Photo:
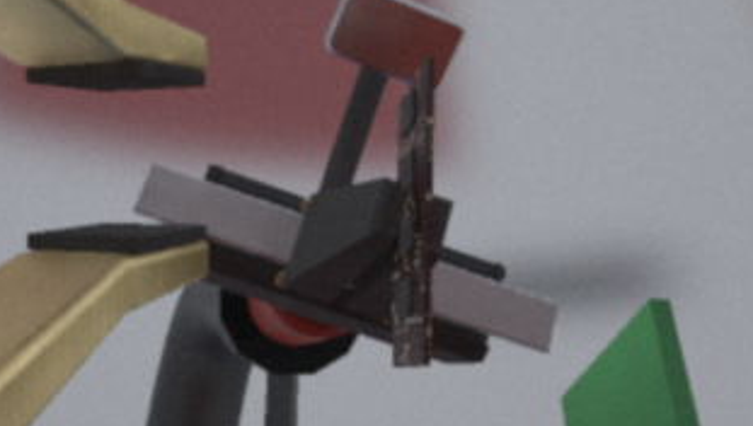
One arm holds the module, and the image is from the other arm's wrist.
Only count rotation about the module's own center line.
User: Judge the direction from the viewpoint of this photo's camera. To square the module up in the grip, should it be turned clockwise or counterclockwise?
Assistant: Clockwise
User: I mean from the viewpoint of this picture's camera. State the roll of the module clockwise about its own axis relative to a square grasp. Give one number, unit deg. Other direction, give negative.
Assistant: -14
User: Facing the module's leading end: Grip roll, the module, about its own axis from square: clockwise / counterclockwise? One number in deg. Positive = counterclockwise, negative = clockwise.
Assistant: +14
